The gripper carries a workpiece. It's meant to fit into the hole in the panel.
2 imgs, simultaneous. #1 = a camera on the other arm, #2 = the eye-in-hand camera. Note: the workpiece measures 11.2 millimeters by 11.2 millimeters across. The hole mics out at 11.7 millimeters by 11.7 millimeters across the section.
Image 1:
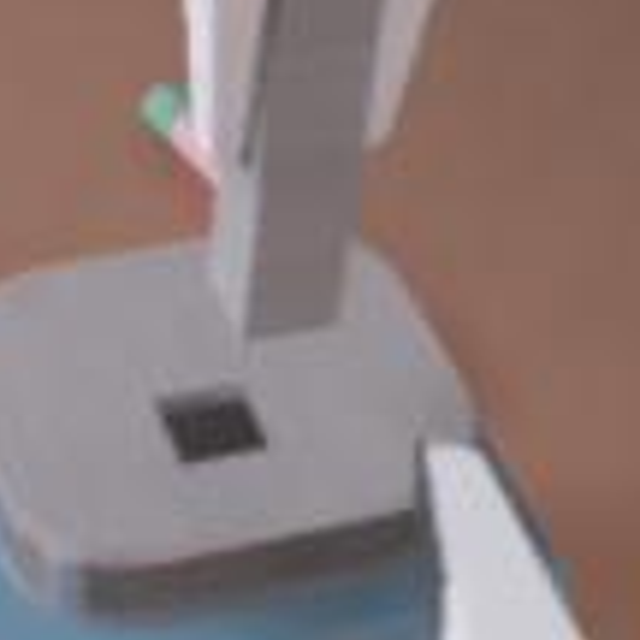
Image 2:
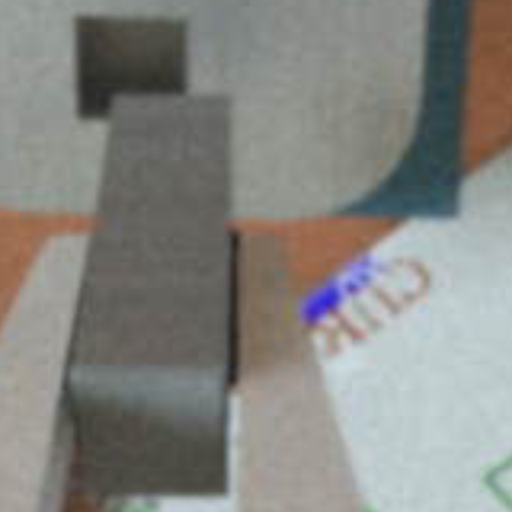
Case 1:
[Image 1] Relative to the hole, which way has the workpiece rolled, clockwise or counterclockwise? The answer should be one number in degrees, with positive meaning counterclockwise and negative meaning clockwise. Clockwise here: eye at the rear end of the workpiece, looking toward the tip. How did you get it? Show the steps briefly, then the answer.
Across its tip, its midline runs from (228, 312) to (314, 298)
Matched to the hole, that would run from (228, 312) to (314, 299)
So it's rolled about 1° counterclockwise
=> 1
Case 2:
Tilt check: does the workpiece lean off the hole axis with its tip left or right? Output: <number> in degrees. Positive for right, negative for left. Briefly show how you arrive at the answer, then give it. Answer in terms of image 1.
Tip at (271, 305)
30 mm back along its center line: (299, 80)
If it were straight, that would be at (284, 80)
The difference has a component of 14.2 px right
At about 9.82 px/mm, that's 14.2 / 9.82 = 1.4 mm
Its rear end leans asin(1.4 / 30) = 3° that way, so its tip points left
=> -3
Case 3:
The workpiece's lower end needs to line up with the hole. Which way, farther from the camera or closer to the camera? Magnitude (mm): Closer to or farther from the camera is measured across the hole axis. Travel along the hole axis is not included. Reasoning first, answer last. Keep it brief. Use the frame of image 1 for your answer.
Image 1: tip at (271, 305), hole at (214, 422)
Image 2: tip at (174, 145), hole at (131, 70)
Let g be the gap along the axis, d the offset away from image 1's camera, and s the offset to the right in image 1
s ≈ 5.7 mm
In image 1 it looks 13.1 mm out along the axis: 0.73 g + 0.68 d - 0.01 s = 13.1
In image 2 it looks 5.9 mm out along the axis: 0.39 g - 0.92 d + 0.1 s = 5.9
Solving: g = 16.8 mm, d = 1.3 mm
=> 1.3 mm closer
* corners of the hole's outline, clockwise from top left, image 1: (151, 399), (246, 380), (279, 446), (181, 466)
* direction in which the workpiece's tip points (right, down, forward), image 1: [-0.07, 0.77, 0.63]
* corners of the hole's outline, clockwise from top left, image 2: (74, 15), (187, 19), (187, 123), (76, 119)
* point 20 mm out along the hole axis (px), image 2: (109, 149)
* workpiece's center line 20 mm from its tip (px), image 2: (166, 244)
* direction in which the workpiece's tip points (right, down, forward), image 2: [0.00, -0.41, 0.91]
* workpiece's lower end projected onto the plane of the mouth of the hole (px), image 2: (187, 78)
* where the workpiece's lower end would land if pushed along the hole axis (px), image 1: (265, 417)
